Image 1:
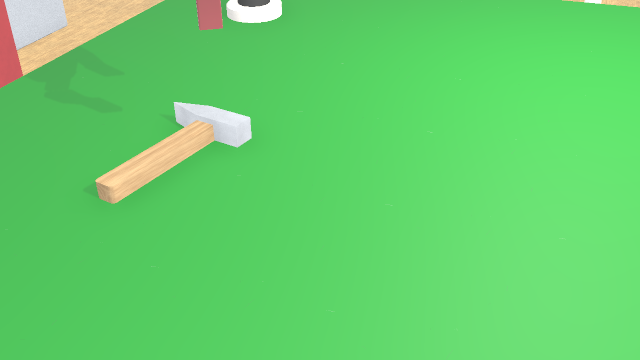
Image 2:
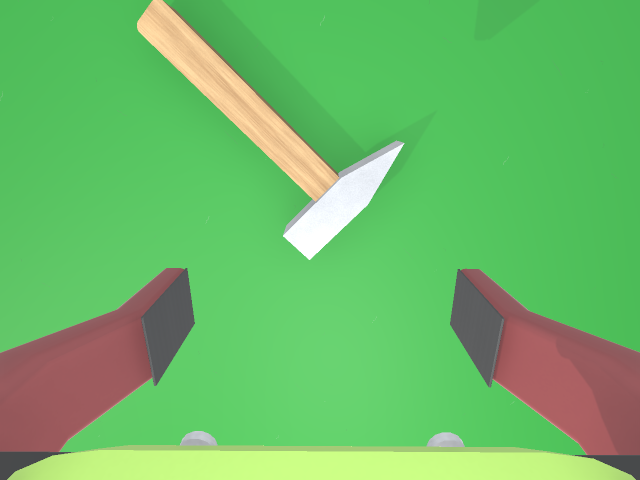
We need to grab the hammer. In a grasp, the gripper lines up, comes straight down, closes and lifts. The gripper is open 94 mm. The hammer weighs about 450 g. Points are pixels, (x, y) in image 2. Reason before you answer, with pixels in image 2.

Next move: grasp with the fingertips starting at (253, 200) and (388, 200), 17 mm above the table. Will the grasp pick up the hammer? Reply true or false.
Way in: clear.
The fingers overlap it by 9 mm from their tips.
Width at the pads: 52 mm
Once gripped, the pads press on it about 30° from head-on.
Weight: about 450 g
Center of mass: (328, 195), 5 mm horizontally from the middle of where it's gripped
The pads can hold that.
Answer: true
